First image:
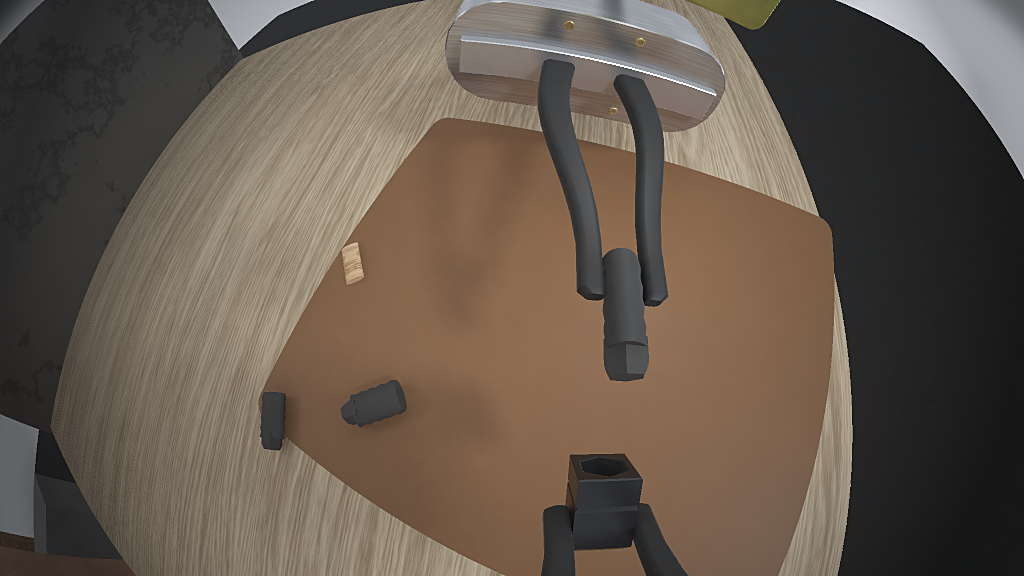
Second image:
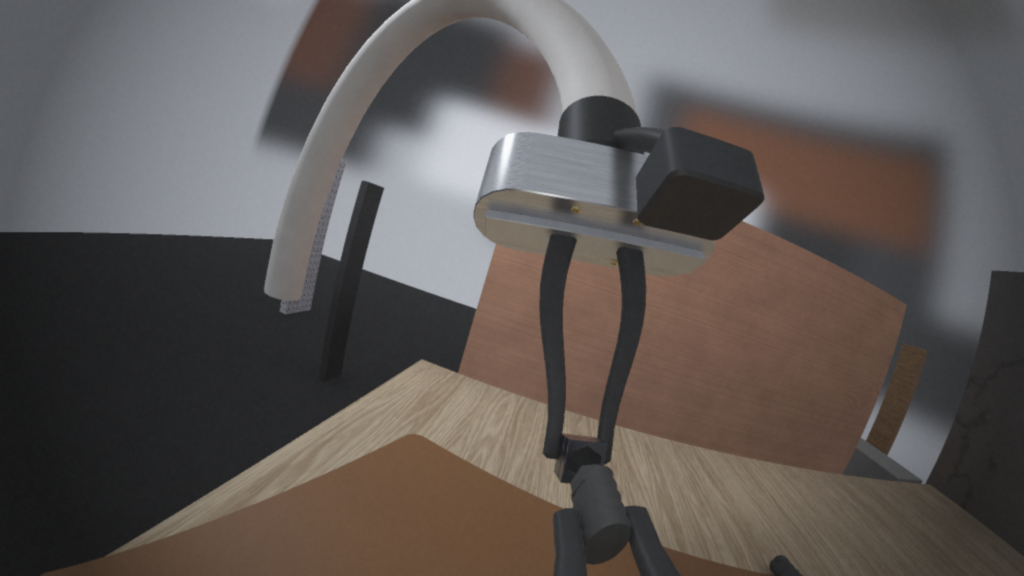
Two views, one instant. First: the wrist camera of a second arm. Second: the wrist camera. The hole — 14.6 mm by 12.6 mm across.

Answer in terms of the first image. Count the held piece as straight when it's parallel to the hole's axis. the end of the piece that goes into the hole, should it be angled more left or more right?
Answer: left

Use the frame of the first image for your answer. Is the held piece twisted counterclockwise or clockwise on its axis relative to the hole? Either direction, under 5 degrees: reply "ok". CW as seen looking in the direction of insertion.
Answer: Clockwise

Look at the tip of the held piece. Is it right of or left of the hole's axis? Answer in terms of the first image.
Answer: Right

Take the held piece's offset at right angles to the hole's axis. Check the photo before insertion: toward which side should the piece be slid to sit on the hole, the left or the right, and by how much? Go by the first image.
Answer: The left, 4.0 mm

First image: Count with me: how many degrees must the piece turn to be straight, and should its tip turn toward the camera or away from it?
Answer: 21 degrees, away from the camera.

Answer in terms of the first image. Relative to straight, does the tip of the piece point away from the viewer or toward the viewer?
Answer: toward
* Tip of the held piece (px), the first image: [626, 377]
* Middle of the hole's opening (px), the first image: [604, 465]
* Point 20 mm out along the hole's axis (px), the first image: [610, 397]
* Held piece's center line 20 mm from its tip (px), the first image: [623, 309]
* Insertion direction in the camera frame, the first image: [-0.04, 1.00, -0.07]
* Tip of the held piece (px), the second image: [589, 475]
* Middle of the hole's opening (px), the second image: [584, 463]
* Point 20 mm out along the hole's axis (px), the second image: [596, 473]
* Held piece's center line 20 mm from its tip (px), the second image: [597, 511]
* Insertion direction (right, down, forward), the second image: [-0.03, 0.27, 0.96]
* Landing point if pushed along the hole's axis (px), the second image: [575, 462]
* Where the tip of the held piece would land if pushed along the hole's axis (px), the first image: [618, 465]

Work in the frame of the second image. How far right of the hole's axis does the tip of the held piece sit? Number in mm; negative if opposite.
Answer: -4.1

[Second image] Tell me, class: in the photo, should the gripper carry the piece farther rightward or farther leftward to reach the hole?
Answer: It should carry it farther rightward.

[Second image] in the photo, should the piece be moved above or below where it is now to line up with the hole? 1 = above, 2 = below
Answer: 2

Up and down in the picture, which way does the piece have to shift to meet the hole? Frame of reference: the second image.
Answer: Down
